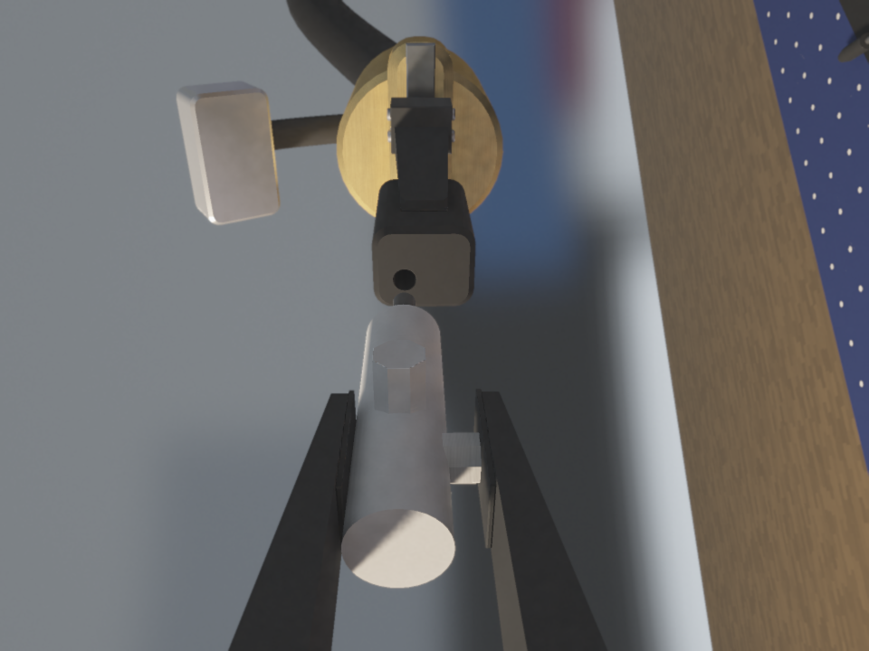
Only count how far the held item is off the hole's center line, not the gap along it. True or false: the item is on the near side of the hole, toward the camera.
True

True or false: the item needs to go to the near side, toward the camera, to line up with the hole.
False

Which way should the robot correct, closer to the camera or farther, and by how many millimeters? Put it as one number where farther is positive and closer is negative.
+5 mm
